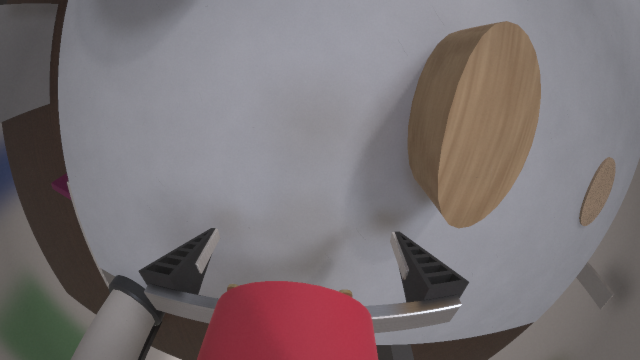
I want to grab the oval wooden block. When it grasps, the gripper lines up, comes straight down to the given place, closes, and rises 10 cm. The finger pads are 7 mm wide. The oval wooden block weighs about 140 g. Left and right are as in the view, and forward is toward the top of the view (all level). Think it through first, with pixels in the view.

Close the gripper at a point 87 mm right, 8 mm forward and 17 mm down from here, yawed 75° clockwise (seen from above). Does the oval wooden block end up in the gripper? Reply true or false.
Open fingertips: (442, 133) and (441, 257)
Their height above the table: 21 mm
Way in: a finger hits the oval wooden block at (469, 144).
Answer: false
